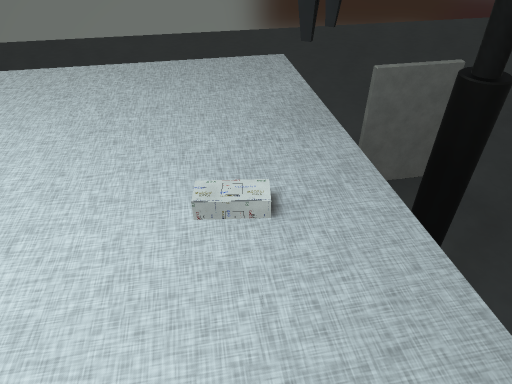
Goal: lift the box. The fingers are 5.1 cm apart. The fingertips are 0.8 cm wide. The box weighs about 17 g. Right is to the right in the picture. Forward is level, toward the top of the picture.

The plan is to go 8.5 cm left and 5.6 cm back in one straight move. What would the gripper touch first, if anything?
Nothing
